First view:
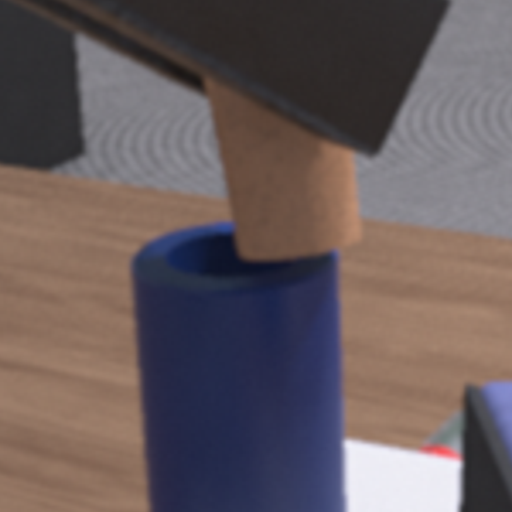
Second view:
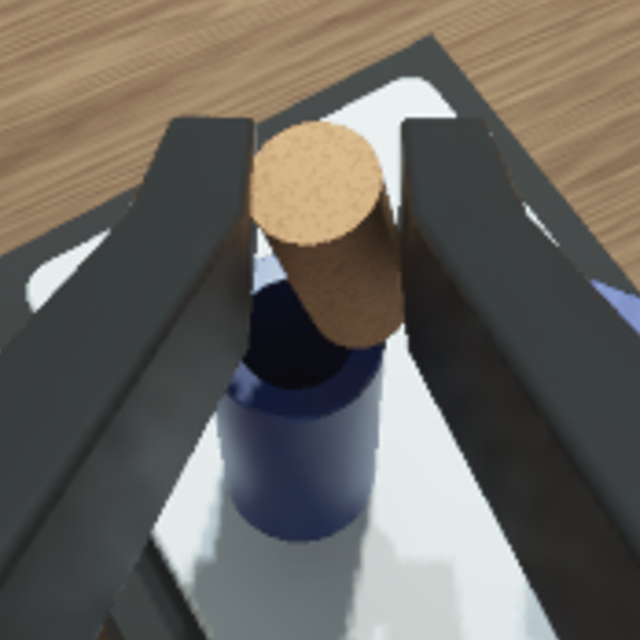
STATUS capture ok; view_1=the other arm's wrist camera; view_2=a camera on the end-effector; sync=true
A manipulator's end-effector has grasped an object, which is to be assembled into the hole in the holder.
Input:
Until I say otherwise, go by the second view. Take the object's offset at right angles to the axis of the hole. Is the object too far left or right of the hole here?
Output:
right
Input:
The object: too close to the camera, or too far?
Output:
Too far
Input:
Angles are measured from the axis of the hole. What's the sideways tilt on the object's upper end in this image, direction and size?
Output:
Left, 11°
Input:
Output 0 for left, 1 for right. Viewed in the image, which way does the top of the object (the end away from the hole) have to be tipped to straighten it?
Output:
1
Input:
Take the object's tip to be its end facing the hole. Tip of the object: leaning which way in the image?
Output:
Right
